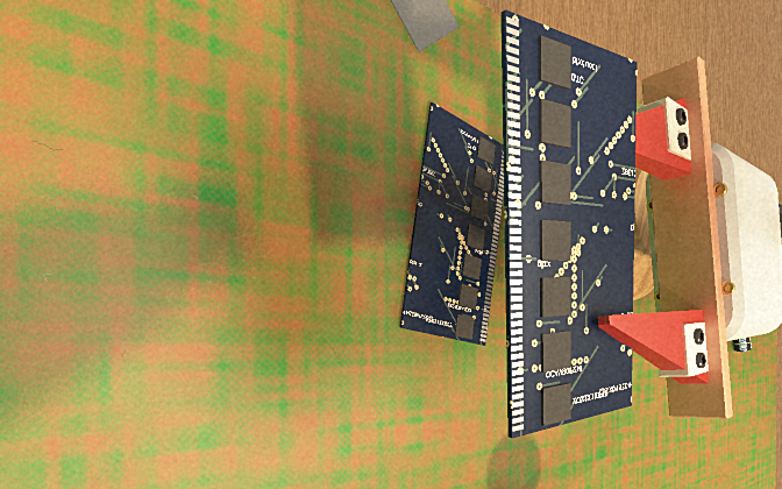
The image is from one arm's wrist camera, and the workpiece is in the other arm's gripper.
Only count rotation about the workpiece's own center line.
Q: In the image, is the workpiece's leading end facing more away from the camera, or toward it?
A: toward
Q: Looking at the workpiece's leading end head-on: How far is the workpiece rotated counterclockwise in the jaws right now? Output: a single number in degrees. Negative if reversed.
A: -8
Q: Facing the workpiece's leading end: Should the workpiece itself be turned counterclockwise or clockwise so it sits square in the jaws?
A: counterclockwise
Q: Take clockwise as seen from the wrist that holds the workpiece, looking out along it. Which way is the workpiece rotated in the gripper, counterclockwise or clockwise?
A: counterclockwise
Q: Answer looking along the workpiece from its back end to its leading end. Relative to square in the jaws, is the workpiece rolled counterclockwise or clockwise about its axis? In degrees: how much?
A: counterclockwise, 8°
